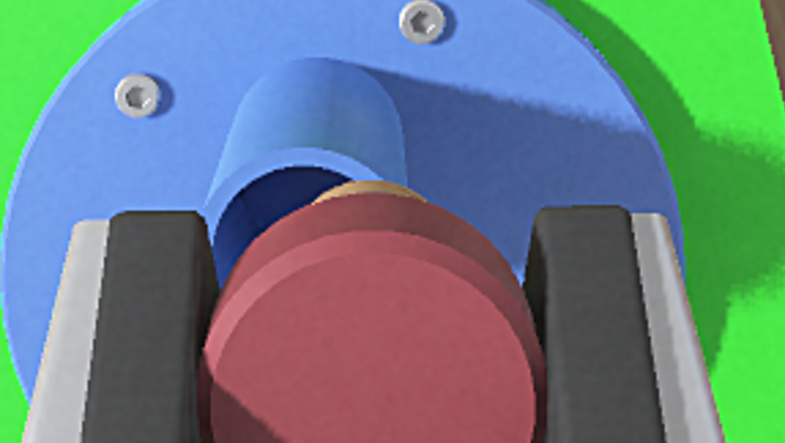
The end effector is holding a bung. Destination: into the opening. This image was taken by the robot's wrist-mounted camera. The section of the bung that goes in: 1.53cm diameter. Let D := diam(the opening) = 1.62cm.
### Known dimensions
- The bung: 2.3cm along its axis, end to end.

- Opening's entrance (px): (303, 254)
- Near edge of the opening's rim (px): (308, 165)
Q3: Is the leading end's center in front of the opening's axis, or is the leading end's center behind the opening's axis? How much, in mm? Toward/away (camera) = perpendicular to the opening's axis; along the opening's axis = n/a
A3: In front, 5.4 mm
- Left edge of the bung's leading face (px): (287, 256)
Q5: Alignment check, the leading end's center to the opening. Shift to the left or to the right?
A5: Left
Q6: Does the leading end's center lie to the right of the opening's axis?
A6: Yes
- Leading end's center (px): (370, 260)
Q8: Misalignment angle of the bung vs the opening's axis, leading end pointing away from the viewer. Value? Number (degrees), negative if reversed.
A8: 0
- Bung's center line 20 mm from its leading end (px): (372, 385)
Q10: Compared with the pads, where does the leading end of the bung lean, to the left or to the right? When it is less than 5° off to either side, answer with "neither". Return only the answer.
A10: neither
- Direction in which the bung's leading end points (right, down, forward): [0.00, -0.10, 0.99]
